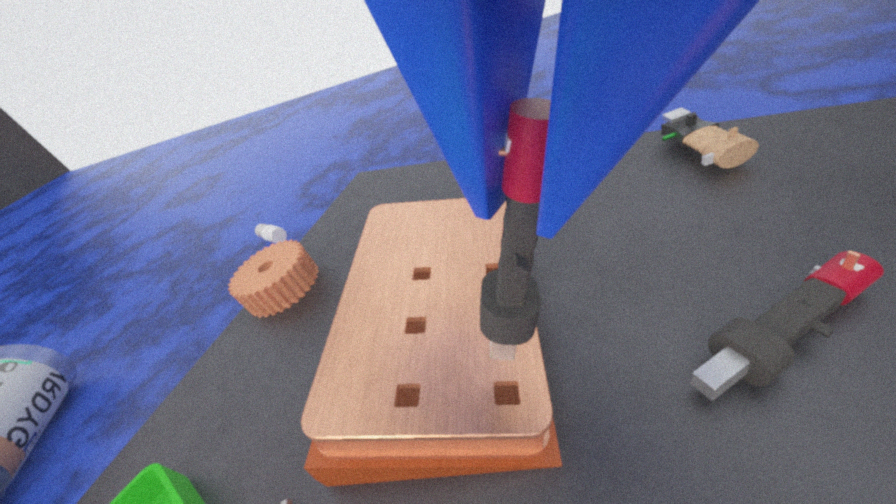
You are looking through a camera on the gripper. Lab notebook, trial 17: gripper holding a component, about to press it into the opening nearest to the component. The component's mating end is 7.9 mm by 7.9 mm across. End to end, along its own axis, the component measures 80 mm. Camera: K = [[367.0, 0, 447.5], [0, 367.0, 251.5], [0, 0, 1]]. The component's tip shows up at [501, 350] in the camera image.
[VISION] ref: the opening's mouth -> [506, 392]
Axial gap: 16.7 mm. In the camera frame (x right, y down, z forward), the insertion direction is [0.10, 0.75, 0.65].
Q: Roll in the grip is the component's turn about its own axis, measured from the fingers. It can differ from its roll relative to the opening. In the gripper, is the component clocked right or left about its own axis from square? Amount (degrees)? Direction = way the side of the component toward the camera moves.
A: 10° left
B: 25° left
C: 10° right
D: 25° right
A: D

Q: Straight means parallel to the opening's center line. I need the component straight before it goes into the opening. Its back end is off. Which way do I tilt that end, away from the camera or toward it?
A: Toward the camera.

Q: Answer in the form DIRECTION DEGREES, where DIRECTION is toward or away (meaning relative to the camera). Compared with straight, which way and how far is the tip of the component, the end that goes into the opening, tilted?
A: toward 3

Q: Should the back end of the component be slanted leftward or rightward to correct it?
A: It should be slanted leftward.

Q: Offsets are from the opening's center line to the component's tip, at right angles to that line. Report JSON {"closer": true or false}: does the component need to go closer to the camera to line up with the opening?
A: {"closer": true}

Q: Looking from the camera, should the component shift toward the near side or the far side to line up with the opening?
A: Near side

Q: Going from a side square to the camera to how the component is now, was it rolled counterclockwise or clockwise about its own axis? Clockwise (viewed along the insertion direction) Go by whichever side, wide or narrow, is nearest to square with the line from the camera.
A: counterclockwise

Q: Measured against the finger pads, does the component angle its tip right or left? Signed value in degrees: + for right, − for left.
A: 0

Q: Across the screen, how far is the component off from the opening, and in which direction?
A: 1.6 mm to the left
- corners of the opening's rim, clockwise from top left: [493, 381], [518, 380], [521, 404], [494, 405]
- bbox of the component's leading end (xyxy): [489, 340, 514, 361]
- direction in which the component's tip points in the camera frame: [0.00, 0.78, 0.63]
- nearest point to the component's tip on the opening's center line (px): [506, 366]
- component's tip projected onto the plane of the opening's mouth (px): [502, 376]
